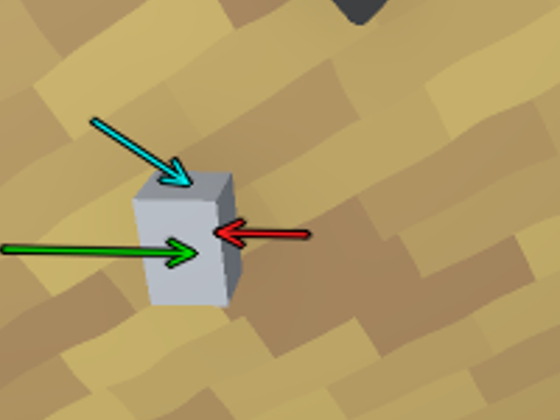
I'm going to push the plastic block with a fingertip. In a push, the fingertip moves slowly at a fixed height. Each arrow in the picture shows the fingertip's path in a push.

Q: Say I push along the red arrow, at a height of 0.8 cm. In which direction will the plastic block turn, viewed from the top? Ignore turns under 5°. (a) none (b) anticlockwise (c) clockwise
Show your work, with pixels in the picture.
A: The push goes from (306, 234) to (219, 232).
In the picture, it goes mostly left.
The center of mass is at (191, 238). Projected to the push's height, it's at (195, 232).
The push's line passes through the center of mass.
Pushing left, through the center of mass, slides it with almost no turn.
Answer: a
